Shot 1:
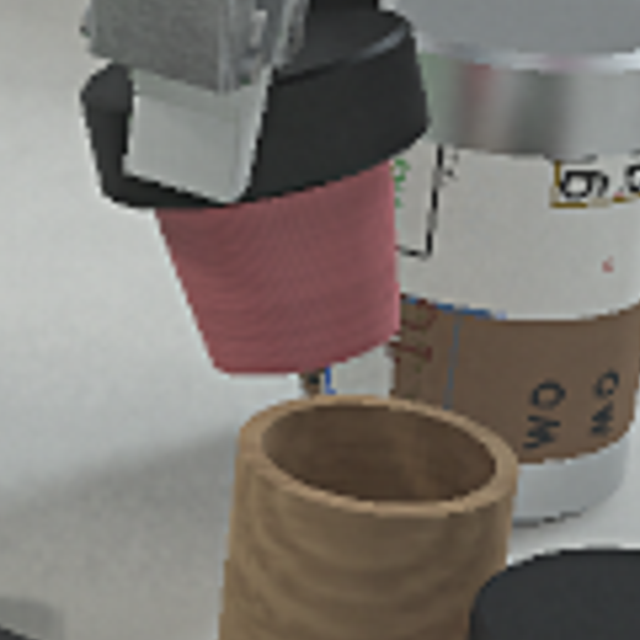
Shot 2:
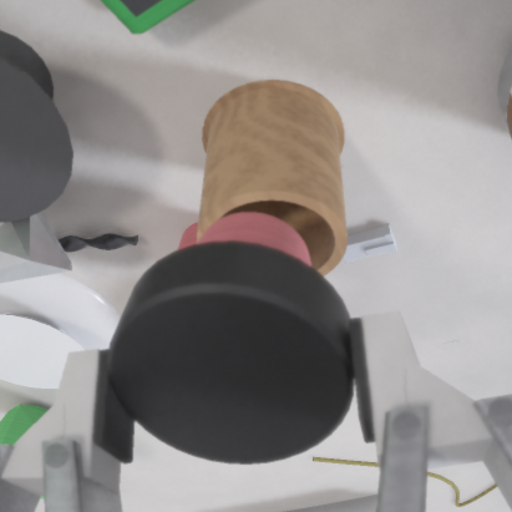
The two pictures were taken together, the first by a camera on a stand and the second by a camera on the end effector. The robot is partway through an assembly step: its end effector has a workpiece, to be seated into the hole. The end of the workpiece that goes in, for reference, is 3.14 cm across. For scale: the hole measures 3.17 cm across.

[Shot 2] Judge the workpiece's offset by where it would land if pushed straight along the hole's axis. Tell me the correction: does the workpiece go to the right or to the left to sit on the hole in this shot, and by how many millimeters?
To the right, 4 millimeters

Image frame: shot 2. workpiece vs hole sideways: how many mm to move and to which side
4 mm, right

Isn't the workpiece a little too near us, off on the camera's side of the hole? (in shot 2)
Yes

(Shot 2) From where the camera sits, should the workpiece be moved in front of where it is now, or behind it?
behind

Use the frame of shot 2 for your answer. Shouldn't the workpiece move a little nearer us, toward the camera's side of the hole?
No

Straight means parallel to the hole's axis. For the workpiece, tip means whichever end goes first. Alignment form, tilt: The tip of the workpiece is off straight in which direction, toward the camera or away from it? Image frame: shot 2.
The tip is off straight by 17° away from the camera.

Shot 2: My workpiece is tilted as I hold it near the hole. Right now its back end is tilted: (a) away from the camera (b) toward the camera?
b

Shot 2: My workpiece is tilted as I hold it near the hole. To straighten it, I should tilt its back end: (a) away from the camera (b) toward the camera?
a

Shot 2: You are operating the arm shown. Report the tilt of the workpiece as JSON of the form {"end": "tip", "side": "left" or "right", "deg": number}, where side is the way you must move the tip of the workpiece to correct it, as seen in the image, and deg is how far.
{"end": "tip", "side": "left", "deg": 5}

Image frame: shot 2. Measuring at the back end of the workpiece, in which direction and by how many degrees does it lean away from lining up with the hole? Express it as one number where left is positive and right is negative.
+5°
